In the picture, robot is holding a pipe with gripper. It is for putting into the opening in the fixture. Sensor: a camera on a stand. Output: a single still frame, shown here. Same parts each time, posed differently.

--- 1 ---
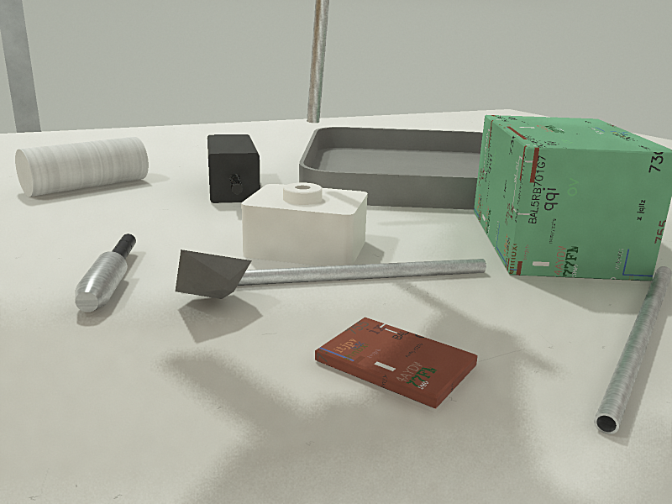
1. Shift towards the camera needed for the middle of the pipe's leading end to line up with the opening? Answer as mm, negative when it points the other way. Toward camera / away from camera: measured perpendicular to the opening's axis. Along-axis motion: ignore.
29.2
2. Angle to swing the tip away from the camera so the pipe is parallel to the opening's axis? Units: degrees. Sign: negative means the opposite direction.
-4
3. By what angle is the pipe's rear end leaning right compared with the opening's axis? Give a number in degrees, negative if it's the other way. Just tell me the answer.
4
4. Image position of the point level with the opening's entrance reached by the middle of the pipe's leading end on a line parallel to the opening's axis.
(312, 172)
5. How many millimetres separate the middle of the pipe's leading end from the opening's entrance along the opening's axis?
24.5 mm

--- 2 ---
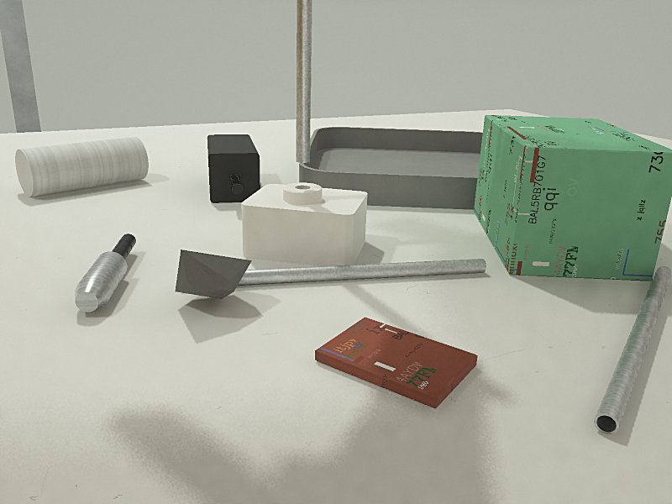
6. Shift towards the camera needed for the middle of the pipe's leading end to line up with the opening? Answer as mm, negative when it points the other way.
0.0
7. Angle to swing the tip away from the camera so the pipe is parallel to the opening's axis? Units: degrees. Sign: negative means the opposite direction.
0
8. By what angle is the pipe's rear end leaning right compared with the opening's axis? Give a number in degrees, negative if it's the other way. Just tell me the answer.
0
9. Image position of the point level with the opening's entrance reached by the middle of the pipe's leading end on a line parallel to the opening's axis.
(302, 187)
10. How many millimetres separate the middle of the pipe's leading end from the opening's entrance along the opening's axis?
11.7 mm

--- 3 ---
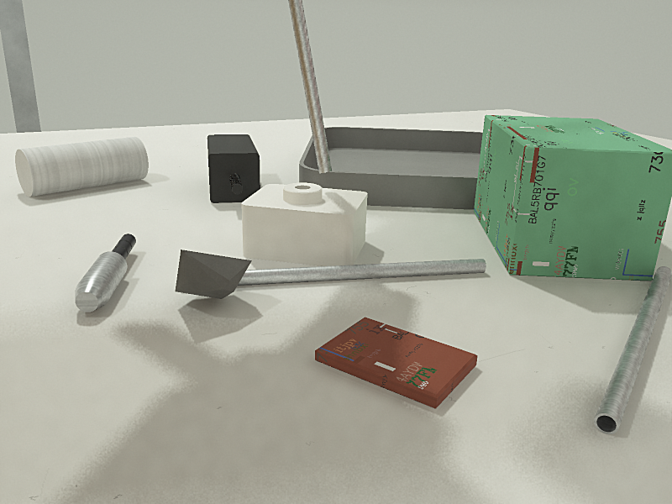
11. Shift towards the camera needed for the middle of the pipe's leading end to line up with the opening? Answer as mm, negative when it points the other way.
15.2
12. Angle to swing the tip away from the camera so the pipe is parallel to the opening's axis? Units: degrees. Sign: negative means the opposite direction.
11
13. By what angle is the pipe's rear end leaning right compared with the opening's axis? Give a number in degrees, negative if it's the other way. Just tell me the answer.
-11
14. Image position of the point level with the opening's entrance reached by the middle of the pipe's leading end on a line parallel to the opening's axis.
(325, 179)
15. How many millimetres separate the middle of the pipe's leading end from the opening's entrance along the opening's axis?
3.5 mm

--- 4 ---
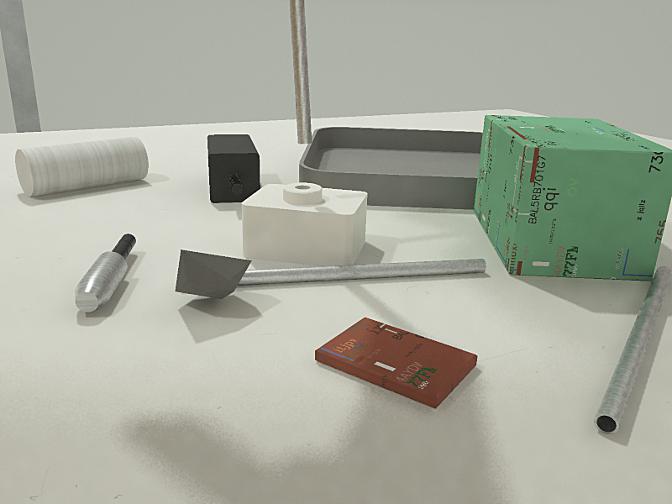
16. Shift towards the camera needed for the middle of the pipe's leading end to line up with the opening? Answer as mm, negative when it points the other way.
1.3
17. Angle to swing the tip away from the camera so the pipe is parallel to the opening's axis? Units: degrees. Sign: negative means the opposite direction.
4
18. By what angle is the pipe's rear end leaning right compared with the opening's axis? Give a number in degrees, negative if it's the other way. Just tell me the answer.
-4
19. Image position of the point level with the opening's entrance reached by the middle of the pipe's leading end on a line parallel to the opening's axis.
(304, 186)
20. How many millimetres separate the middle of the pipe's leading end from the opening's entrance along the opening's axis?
19.4 mm

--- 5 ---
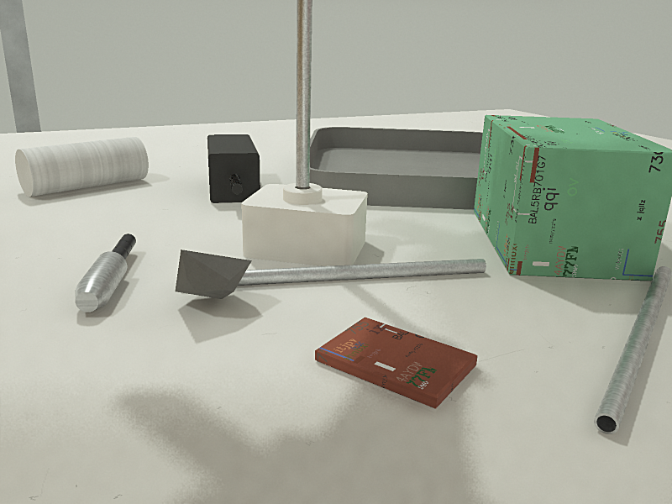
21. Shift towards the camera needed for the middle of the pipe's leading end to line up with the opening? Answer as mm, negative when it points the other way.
-0.1
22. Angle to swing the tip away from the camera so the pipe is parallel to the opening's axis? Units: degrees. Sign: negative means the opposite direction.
0
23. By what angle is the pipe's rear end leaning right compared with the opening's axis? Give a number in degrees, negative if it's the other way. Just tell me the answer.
0
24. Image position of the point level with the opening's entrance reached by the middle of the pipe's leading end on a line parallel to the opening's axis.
(302, 187)
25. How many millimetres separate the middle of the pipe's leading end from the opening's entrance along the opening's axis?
0.9 mm

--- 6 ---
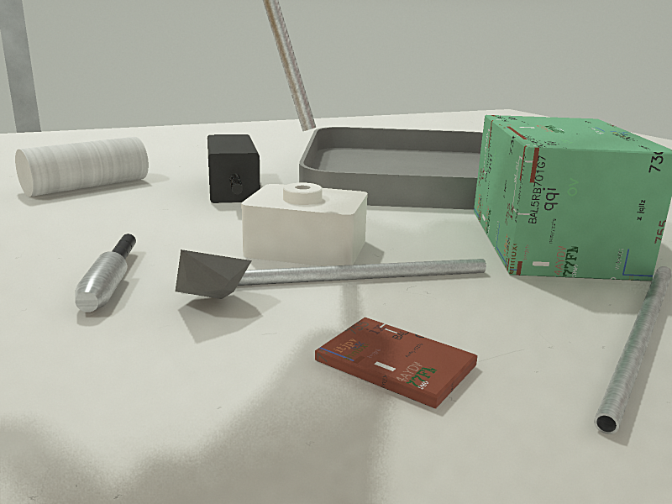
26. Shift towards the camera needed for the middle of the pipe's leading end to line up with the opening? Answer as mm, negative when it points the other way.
-2.0
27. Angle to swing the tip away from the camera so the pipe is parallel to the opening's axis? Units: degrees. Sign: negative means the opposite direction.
6
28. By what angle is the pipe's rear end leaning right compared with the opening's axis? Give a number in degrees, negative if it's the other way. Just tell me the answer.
-18
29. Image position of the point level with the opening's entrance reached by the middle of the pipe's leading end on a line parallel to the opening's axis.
(308, 188)
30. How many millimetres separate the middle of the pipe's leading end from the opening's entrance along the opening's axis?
26.0 mm

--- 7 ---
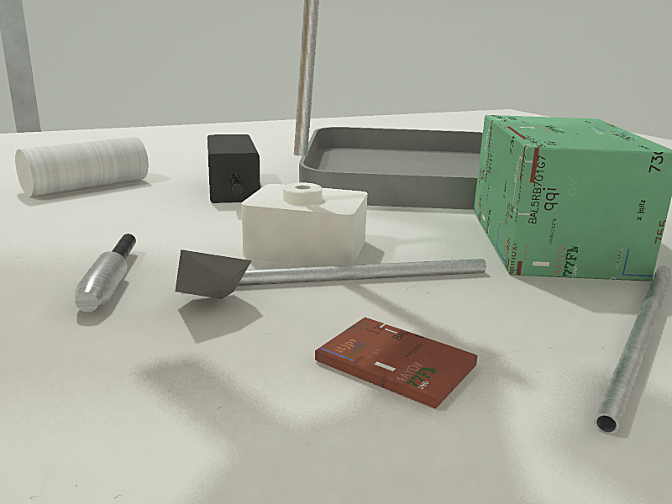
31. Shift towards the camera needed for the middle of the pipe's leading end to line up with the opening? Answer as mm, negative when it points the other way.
-0.6
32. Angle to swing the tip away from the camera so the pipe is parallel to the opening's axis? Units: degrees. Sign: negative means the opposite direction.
4
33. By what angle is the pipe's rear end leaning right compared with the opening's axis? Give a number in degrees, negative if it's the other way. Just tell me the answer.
4
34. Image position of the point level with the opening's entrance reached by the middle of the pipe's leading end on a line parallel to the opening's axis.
(300, 187)
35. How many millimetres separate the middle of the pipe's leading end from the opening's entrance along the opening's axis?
14.6 mm

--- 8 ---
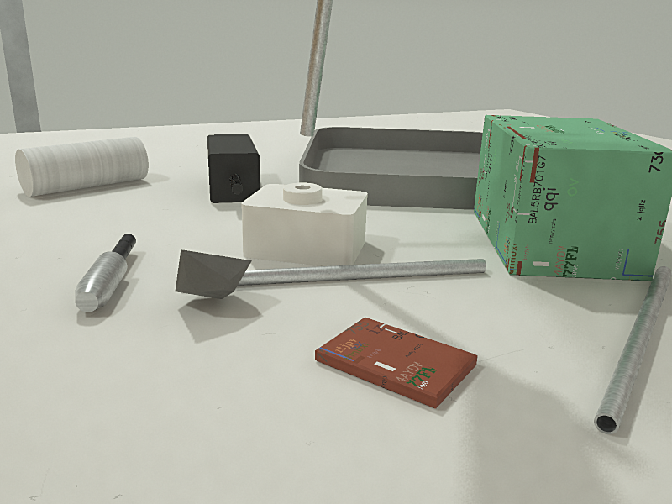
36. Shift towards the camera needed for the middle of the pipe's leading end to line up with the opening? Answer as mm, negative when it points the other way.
-0.6
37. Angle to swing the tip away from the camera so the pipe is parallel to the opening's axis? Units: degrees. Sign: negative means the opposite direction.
-7
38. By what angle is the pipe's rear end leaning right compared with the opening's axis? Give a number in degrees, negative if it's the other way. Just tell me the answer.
7
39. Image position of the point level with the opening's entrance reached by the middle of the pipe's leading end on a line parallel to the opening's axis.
(306, 187)
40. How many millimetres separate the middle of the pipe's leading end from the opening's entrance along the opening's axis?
23.6 mm
